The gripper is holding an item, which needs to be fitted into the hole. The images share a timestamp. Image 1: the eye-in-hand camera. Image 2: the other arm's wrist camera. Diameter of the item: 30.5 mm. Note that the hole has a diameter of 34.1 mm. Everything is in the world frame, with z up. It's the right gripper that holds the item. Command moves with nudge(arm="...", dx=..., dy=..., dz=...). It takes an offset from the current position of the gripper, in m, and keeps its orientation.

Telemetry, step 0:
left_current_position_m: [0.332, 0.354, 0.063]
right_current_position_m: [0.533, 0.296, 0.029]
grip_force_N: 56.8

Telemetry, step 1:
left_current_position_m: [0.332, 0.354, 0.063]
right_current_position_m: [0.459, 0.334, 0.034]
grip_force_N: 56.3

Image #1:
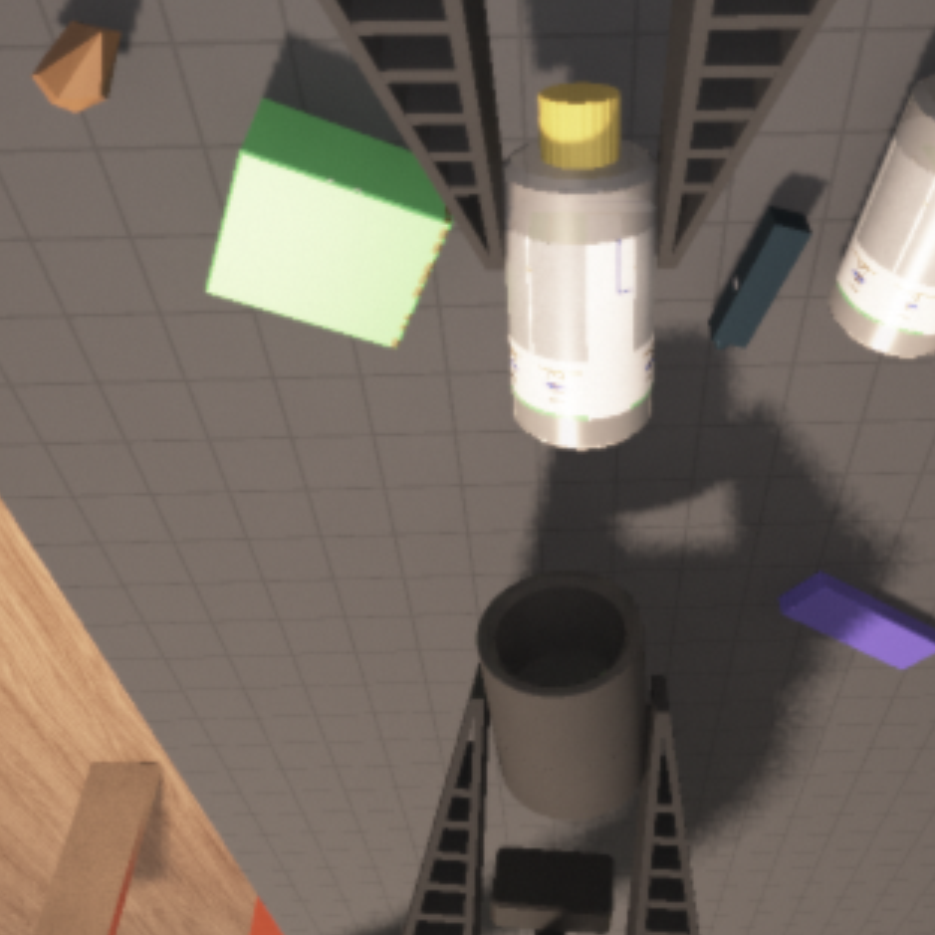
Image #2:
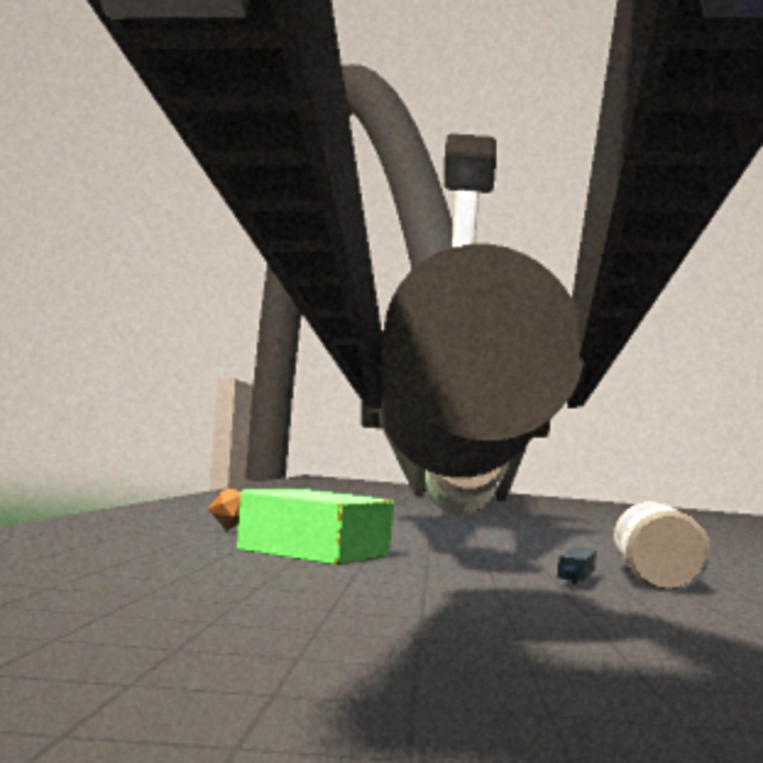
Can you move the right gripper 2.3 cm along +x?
nudge(arm="right", dx=0.023, dy=0.000, dz=0.000)
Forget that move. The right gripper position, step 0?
[0.533, 0.296, 0.029]
